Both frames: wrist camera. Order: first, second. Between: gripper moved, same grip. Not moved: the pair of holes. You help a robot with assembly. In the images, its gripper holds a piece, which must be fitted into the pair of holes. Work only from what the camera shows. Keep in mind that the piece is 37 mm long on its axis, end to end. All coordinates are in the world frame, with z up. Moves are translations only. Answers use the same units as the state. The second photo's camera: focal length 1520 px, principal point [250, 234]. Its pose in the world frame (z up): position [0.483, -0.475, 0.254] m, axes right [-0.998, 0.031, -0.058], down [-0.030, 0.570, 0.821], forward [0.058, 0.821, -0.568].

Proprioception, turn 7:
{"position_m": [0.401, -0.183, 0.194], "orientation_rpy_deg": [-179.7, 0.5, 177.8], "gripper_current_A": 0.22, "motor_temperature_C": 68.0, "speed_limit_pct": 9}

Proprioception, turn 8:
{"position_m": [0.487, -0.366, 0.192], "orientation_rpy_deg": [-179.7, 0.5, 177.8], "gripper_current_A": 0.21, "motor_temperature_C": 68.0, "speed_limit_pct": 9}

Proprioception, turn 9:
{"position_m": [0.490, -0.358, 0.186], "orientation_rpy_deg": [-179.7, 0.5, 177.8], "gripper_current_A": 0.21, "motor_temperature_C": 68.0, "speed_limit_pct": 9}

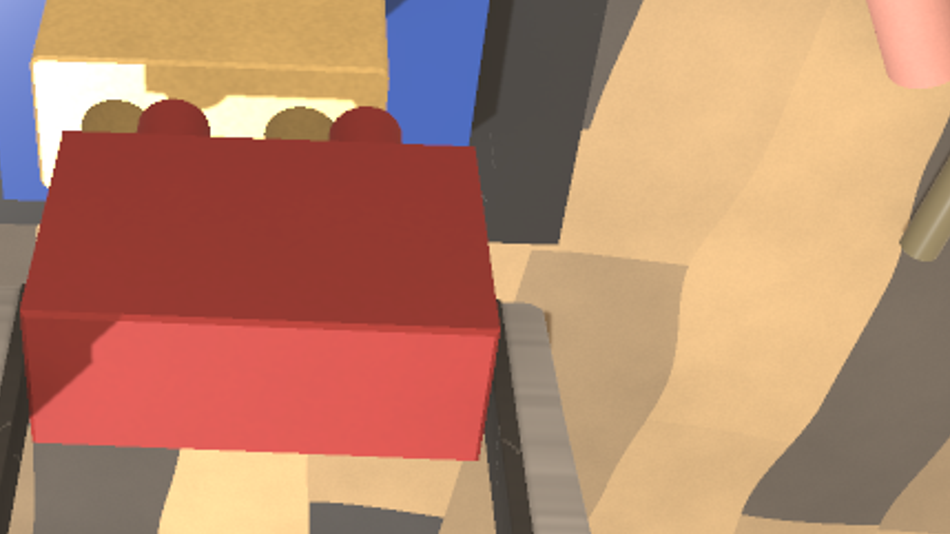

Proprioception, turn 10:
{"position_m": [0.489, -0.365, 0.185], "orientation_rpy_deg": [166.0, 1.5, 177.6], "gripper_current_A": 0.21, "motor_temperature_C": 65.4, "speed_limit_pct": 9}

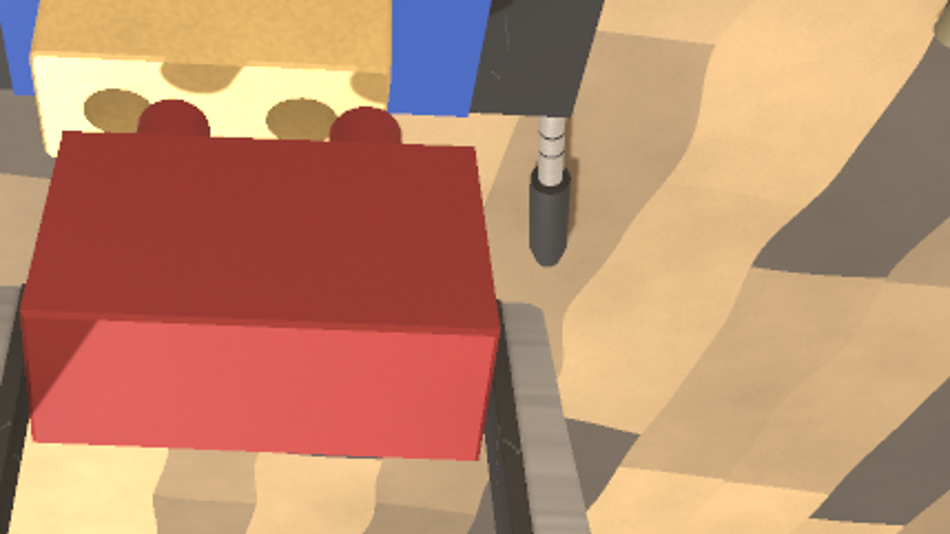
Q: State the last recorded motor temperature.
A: 65.4 C
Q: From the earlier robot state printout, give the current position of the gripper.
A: [0.489, -0.365, 0.185]
